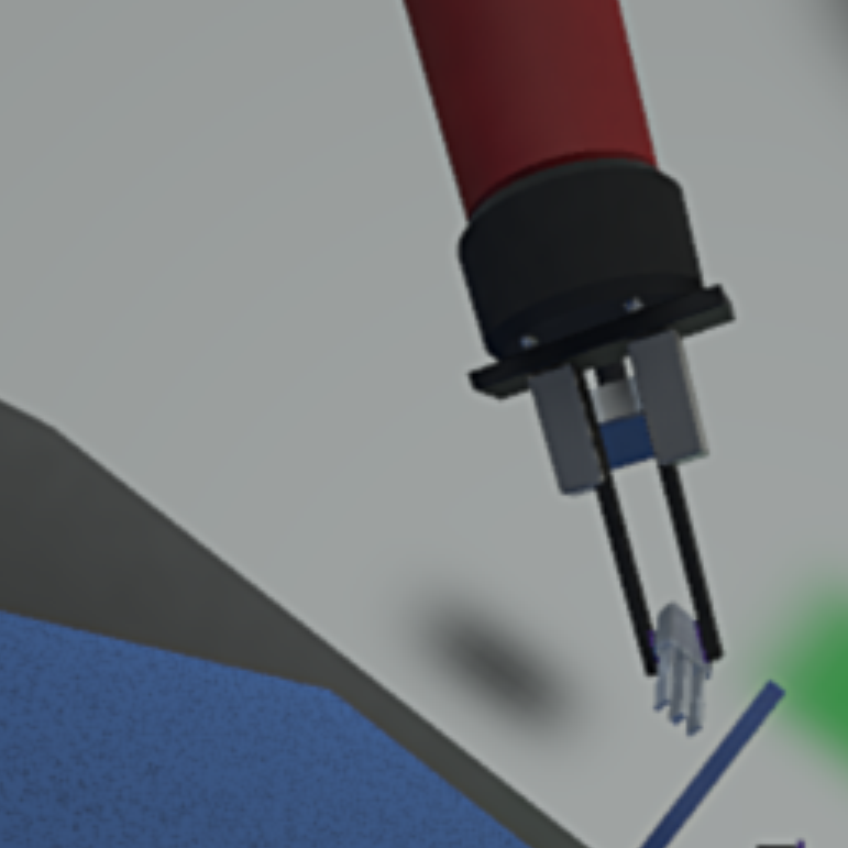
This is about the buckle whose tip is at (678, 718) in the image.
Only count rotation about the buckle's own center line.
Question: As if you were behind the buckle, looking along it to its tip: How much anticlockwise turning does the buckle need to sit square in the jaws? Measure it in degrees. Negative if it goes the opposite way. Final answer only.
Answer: 27
